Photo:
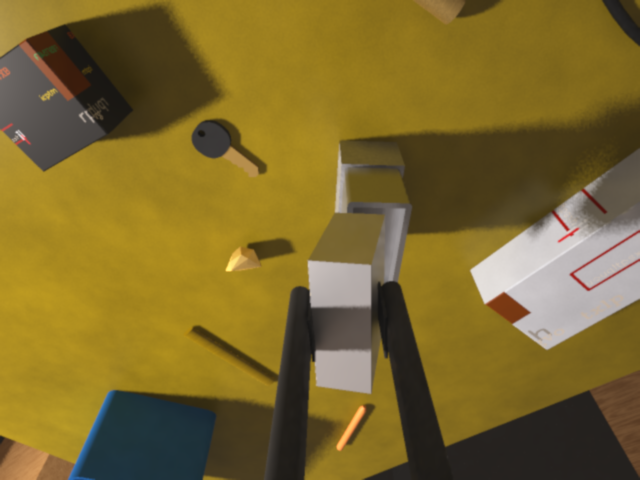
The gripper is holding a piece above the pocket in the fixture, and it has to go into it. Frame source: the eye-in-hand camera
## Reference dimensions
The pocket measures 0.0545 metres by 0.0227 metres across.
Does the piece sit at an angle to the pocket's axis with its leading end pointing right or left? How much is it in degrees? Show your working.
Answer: Leading end at [360, 270]
30 mm back along its center line: [347, 311]
If it were straight, that would be at [366, 325]
The difference has a component of 16.7 px left
At about 2.79 px/mm, that's 16.7 / 2.79 = 6.0 mm
Its rear end leans asin(6.0 / 30) = 12° that way, so its leading end points right
Final answer: Right, 12°
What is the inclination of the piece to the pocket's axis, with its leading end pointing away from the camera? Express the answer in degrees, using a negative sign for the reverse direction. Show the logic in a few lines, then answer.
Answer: Leading end at [360, 270]
30 mm back along its center line: [347, 311]
If it were straight, that would be at [366, 325]
The difference has a component of 12.9 px toward the camera
At about 1.92 px/mm, that's 12.9 / 1.92 = 6.7 mm
Its rear end leans asin(6.7 / 30) = 13° that way, so its leading end points away from the camera
Final answer: 13
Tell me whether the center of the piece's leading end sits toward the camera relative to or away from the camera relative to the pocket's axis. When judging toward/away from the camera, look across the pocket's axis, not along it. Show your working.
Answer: Leading end at [360, 270], pocket at [372, 256]
Gap along the axis ≈ 20.7 mm
Pushed straight in, it lands at [357, 241]
Its miss has a component of 17.5 px toward the camera
Scale that way ≈ 1.68 px/mm
Offset = 17.5 / 1.68 = 10.4 mm
Final answer: Toward
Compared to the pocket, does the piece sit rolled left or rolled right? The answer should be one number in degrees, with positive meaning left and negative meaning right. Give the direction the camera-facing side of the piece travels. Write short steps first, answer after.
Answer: Across its leading end, its midline runs from [337, 269] to [384, 272]
Matched to the pocket, that would run from [337, 267] to [384, 274]
So it's rolled about 6° left
Final answer: 6
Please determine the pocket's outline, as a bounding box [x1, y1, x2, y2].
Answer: [345, 207, 405, 298]
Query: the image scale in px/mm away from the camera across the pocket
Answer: 1.6
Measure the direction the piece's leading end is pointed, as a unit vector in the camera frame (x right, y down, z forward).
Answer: [0.24, -0.42, 0.88]
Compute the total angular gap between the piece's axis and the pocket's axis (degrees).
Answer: 17°
